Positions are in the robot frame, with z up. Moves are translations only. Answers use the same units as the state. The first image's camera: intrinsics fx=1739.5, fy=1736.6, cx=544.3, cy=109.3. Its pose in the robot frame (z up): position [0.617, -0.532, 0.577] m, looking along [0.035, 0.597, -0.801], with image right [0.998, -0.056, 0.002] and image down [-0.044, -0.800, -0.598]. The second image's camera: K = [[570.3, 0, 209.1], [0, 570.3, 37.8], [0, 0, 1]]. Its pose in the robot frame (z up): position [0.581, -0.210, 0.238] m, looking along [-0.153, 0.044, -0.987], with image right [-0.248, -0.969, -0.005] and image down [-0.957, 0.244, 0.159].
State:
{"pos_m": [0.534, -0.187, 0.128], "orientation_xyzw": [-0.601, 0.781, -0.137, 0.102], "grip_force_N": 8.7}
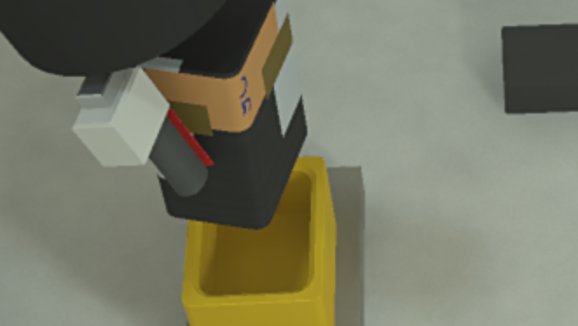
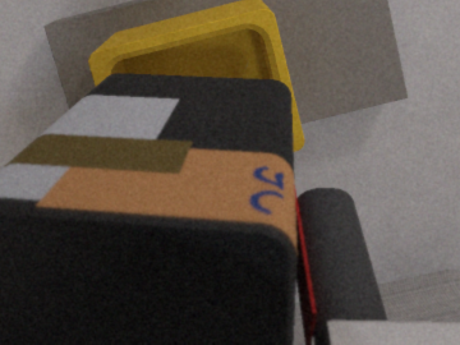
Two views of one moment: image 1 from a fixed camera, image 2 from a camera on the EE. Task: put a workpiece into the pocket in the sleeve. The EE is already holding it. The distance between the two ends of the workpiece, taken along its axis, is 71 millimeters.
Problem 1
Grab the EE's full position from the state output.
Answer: [0.534, -0.187, 0.128]
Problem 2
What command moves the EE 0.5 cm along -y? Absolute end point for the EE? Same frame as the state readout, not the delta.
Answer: [0.534, -0.192, 0.128]
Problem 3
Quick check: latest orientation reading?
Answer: [-0.601, 0.781, -0.137, 0.102]
